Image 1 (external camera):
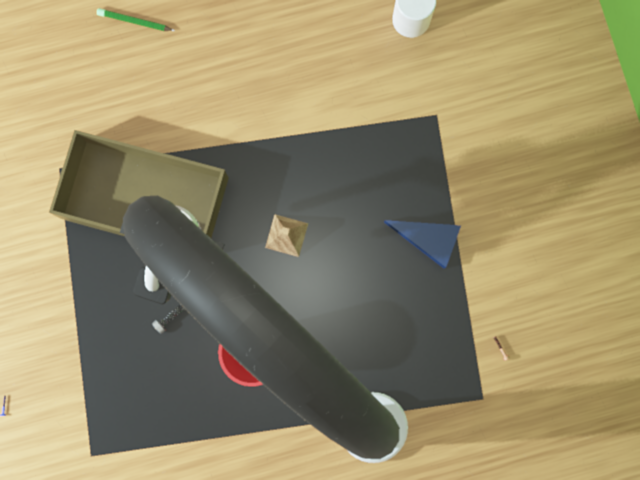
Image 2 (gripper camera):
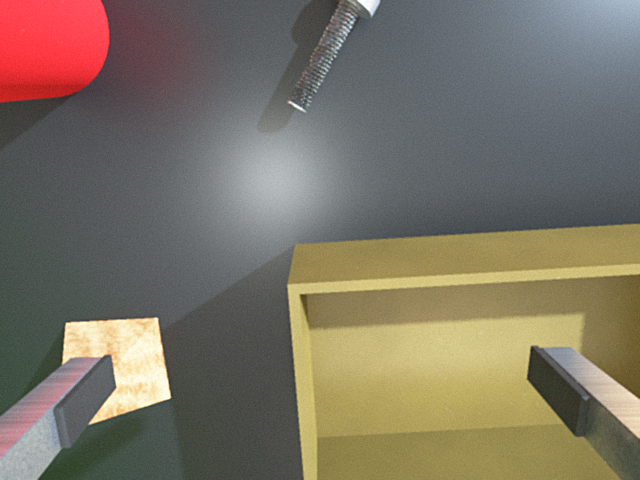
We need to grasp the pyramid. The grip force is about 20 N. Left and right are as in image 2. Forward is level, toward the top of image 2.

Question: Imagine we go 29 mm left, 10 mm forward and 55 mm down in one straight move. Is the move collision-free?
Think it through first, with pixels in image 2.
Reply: Path of the gripper's tip: [321, 366] to [236, 254]
Height above the table: 115 mm to 61 mm
Nothing is in the way.
Answer: Yes.
